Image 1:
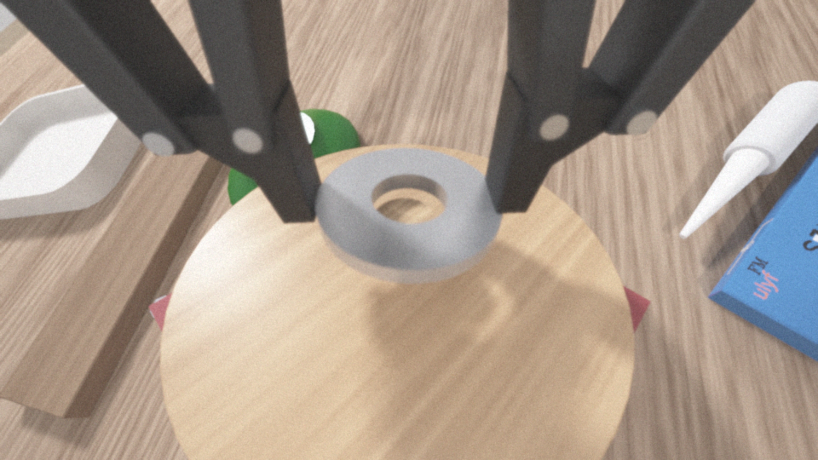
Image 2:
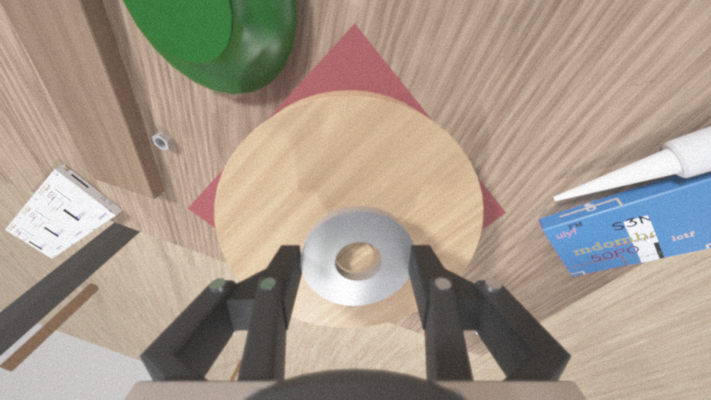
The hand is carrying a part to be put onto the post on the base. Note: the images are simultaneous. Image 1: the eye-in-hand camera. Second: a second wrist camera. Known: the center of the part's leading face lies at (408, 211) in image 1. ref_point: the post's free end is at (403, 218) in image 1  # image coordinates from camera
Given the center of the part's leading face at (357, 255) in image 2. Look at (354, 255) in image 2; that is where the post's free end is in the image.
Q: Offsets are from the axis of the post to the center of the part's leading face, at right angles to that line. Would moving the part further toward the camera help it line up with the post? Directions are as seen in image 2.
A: No

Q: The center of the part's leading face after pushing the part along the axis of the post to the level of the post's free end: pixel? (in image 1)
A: (408, 214)

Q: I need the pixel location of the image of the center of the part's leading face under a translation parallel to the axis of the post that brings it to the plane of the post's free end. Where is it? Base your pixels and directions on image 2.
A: (357, 253)

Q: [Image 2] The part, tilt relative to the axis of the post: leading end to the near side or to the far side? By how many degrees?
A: 1° to the far side

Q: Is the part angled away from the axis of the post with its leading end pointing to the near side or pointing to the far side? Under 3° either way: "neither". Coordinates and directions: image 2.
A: neither

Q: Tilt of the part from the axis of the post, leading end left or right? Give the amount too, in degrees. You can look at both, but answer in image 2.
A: 3° left

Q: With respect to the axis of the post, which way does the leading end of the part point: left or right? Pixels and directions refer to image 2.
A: left

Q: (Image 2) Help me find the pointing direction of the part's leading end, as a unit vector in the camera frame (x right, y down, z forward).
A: [-0.07, -0.42, 0.91]

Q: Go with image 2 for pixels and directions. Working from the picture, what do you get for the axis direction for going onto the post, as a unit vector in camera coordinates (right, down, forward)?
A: [-0.03, -0.44, 0.90]

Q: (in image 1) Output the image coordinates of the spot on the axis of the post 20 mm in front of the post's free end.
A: (402, 149)

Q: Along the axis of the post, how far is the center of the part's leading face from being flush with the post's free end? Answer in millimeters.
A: 1.2 mm
